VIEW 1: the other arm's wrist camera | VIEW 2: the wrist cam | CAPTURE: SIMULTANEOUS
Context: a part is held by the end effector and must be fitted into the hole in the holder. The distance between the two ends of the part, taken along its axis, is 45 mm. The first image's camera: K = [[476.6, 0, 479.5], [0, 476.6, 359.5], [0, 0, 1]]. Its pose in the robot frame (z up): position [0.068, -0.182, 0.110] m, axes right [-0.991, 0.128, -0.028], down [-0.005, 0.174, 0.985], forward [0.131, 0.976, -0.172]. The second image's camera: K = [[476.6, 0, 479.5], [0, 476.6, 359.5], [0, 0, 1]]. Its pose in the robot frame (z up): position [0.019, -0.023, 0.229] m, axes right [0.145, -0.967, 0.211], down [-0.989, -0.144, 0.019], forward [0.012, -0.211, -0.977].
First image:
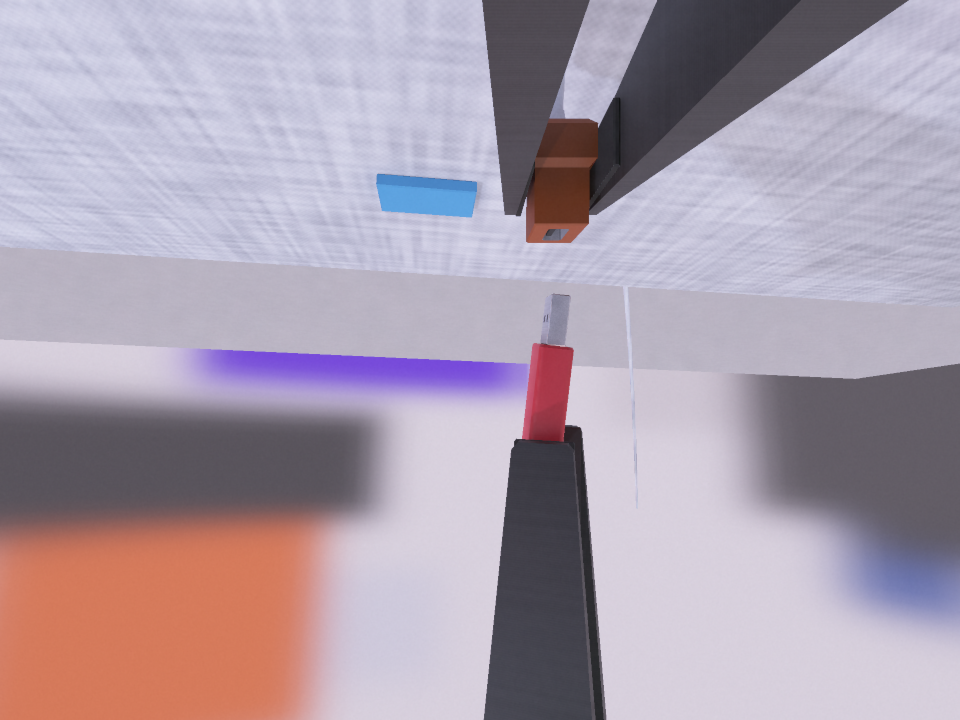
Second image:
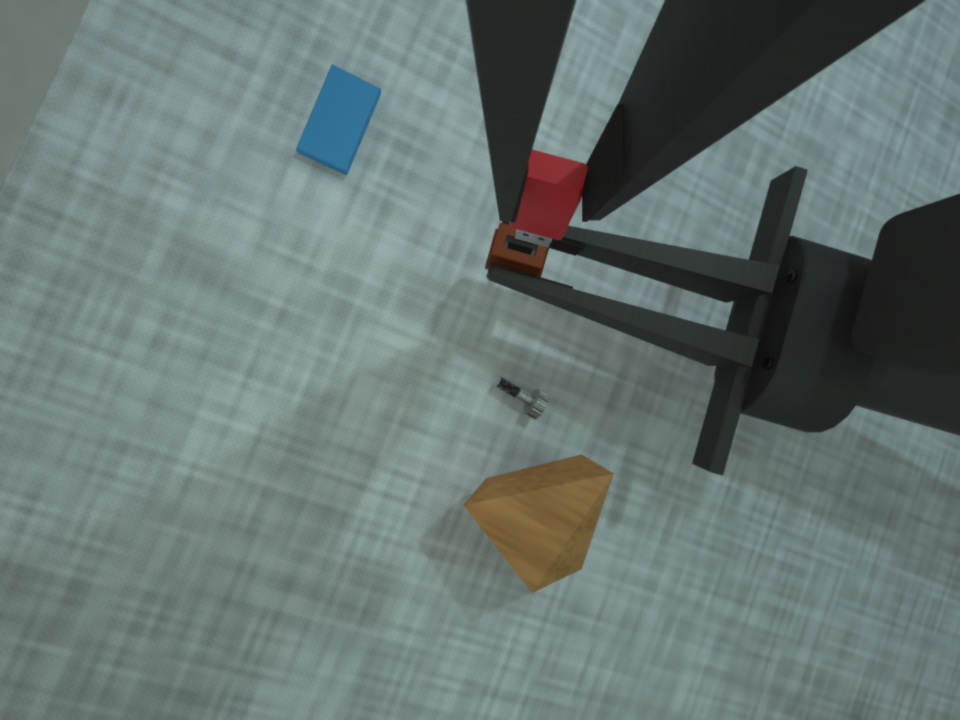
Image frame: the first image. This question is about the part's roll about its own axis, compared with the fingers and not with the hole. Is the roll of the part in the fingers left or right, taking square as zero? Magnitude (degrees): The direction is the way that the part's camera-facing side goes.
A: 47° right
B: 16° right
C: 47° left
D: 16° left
B

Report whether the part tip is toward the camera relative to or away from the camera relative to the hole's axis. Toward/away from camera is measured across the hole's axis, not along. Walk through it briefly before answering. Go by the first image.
The first image: tip at x=557, y=296, hole at x=554, y=234
The second image: tip at x=533, y=237, hole at x=520, y=245
Let g be the gap along the axis, d the offset away from the first image's camera, and s the offset to the right in the first image
s ≈ 0.8 mm
In the first image it looks 14.5 mm out along the axis: 0.98 g + 0.21 d = 14.5
In the second image it looks 3.0 mm across the axis (right is positive): -0.98 d + 0.21 s = 3.0
Solving: g = 15.4 mm, d = -2.9 mm
Answer: Toward

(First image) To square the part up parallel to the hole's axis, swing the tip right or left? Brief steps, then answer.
Tip at x=557, y=296
30 mm back along its center line: x=543, y=417
If it were straight, that would be at x=556, y=418
The difference has a component of 13.1 px left
At about 4.08 px/mm, that's 13.1 / 4.08 = 3.2 mm
Its tail end leans asin(3.2 / 30) = 6° that way, so its tip points right
Answer: Left

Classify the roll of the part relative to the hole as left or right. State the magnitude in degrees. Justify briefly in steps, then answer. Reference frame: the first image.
Across its tip, its midline runs from x=548, y=295 to x=566, y=297
Matched to the hole, that would run from x=548, y=295 to x=566, y=297
So it's rolled about 0°
Answer: 0°
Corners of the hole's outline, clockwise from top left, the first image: x=548, y=229, x=569, y=229, x=560, y=240, x=541, y=240
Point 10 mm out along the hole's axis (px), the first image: x=554, y=275
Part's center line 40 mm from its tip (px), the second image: x=552, y=178
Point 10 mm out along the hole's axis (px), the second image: x=523, y=238
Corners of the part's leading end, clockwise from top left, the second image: x=517, y=226, x=551, y=235, x=548, y=247, x=514, y=238
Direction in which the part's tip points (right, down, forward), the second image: [-0.01, 0.12, 0.99]
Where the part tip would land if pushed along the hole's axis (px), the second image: x=528, y=248
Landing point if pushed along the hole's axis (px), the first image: x=558, y=232
